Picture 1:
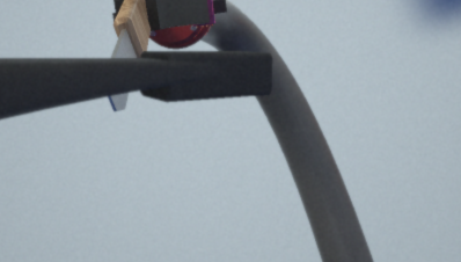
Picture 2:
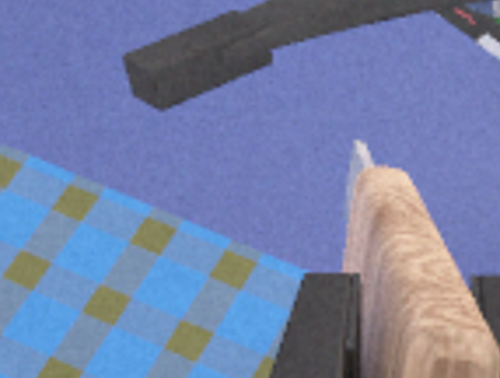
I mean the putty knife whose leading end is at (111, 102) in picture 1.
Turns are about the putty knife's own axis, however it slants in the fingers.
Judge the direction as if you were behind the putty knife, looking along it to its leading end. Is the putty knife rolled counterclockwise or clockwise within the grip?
Clockwise
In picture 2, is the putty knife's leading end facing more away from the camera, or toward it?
Away
